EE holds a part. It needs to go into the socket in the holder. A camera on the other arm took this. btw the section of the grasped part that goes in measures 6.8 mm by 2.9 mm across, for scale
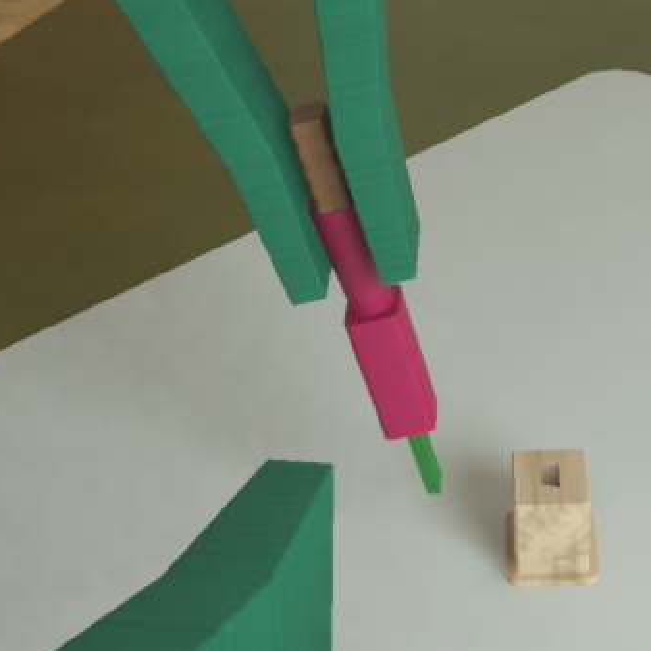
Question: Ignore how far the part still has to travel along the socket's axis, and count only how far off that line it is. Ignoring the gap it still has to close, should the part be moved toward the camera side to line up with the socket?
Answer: No

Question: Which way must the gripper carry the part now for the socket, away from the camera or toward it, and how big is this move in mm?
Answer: Away from the camera, 3.2 mm.

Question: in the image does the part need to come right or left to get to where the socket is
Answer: right

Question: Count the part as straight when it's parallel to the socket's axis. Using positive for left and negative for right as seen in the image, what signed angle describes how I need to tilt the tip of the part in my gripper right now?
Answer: 13°
